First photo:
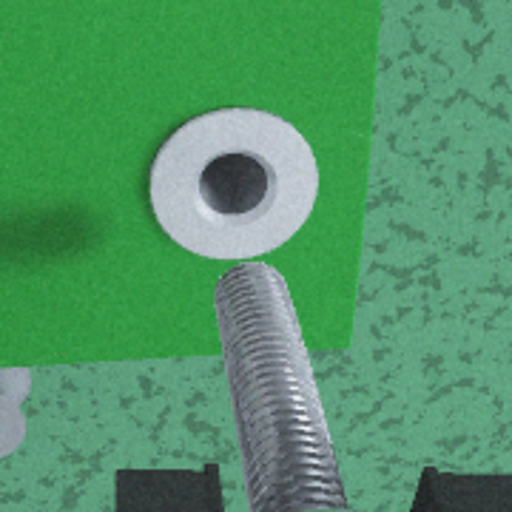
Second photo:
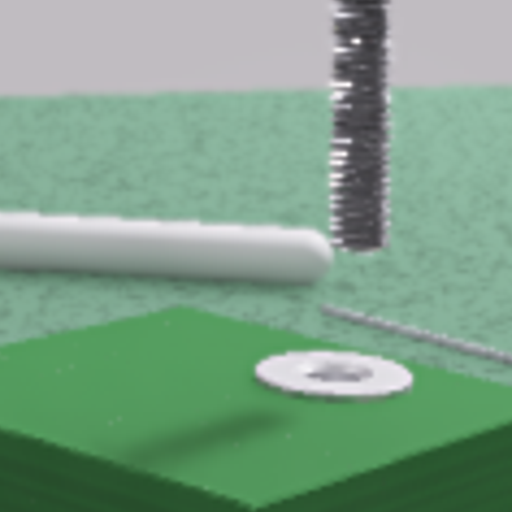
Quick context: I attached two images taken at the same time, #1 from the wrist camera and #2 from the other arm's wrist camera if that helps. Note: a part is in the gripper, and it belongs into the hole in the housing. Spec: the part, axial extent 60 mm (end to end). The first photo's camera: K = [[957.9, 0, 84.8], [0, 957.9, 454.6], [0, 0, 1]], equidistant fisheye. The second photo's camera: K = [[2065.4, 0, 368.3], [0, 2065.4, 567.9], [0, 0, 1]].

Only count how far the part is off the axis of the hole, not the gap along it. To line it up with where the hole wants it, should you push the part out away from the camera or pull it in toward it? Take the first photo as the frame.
Pull in
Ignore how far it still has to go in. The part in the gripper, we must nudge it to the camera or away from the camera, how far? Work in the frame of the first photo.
To the camera, 4.2 mm.
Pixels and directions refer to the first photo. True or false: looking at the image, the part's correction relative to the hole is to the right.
True
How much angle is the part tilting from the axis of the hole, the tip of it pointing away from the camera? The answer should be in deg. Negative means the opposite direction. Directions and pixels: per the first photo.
3
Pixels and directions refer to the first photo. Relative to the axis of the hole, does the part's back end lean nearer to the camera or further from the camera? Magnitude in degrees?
3° nearer
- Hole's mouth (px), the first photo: x=234, y=188
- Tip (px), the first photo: x=250, y=292
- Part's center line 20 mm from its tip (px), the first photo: x=271, y=381
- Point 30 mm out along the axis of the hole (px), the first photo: x=267, y=300
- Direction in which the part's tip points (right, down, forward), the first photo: [0.02, -0.65, 0.76]
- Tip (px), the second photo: x=360, y=247
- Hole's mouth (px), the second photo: x=334, y=371
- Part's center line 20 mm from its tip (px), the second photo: x=360, y=118
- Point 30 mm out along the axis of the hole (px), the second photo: x=343, y=186
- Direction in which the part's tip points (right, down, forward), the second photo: [-0.01, 0.94, 0.34]
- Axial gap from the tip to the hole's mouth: 21.1 mm
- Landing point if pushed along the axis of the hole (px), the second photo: x=353, y=377
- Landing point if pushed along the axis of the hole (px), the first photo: x=229, y=215
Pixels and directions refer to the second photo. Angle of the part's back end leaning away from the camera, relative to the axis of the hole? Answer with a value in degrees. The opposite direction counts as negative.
0
